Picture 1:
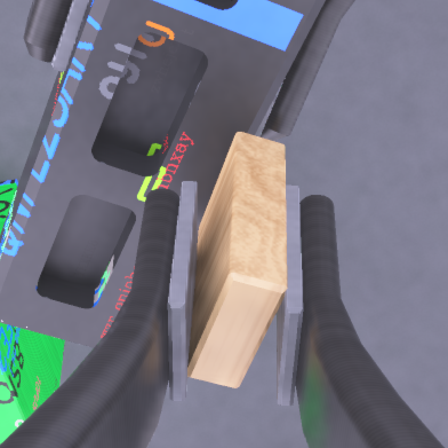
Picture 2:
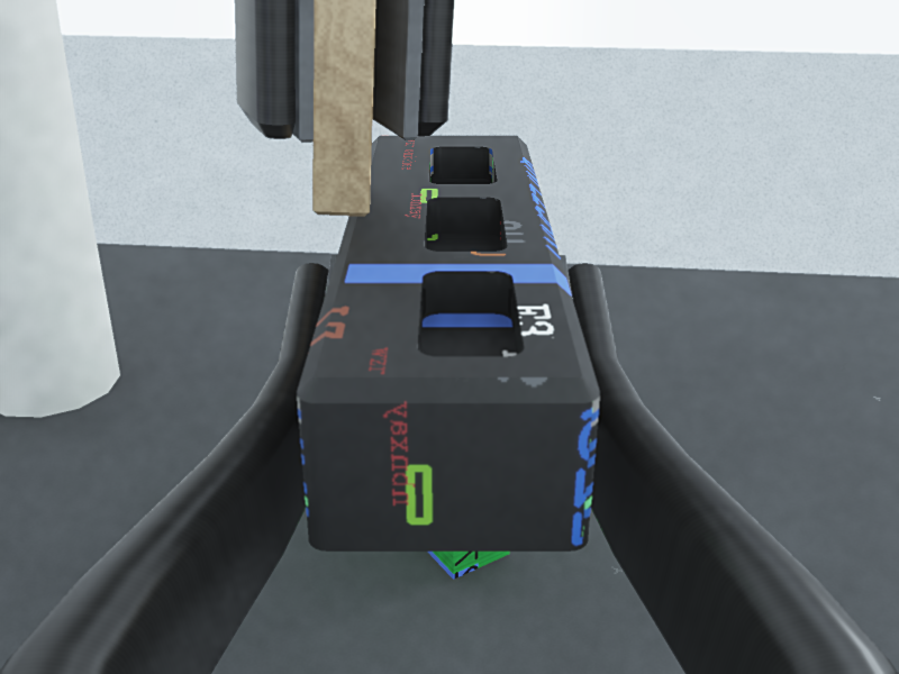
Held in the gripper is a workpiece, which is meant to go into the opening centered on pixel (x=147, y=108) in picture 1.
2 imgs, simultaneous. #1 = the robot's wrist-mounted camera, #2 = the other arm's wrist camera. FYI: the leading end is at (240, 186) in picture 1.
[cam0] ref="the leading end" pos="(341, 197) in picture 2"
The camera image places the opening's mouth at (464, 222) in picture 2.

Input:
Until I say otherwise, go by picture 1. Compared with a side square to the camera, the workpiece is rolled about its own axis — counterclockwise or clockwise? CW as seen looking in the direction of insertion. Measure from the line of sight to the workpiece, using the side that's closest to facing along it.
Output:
Clockwise

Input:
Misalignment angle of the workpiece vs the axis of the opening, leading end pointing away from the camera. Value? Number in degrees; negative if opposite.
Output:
-1

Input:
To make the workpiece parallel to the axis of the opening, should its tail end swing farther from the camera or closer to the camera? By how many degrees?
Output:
1 deg closer

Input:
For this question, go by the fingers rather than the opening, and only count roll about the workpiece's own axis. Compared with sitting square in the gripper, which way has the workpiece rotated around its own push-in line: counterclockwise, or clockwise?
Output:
It has rotated clockwise, by 17 degrees.

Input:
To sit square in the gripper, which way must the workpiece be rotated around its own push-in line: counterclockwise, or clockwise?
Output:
It must be rotated counterclockwise, by 17 degrees.
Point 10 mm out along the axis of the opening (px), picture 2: (465, 136)

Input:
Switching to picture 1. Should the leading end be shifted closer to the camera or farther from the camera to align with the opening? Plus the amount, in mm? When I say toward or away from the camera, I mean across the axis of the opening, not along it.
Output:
11 mm closer

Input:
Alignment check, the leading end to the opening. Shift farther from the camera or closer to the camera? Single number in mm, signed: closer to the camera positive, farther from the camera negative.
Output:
+11
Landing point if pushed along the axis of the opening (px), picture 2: (341, 207)

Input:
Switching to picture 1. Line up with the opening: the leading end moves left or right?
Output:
Left

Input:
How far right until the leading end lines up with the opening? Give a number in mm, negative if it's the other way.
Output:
-11
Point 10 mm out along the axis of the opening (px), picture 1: (145, 154)

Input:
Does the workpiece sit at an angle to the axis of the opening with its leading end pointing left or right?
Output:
Right
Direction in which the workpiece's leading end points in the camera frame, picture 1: [0.04, -0.66, 0.75]
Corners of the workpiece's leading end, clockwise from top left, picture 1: (239, 132), (280, 144), (240, 236), (203, 225)

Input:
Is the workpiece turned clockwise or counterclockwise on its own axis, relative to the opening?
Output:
Counterclockwise

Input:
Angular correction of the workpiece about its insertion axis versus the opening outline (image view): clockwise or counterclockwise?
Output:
clockwise
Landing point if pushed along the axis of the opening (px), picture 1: (240, 181)
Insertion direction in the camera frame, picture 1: [-0.04, -0.65, 0.76]
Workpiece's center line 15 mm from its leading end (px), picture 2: (343, 69)
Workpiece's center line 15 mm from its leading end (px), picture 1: (237, 263)

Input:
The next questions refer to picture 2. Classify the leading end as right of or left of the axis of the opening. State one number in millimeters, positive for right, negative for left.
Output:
-14

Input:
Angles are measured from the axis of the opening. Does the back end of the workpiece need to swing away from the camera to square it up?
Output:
No

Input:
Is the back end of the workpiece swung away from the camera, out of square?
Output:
Yes
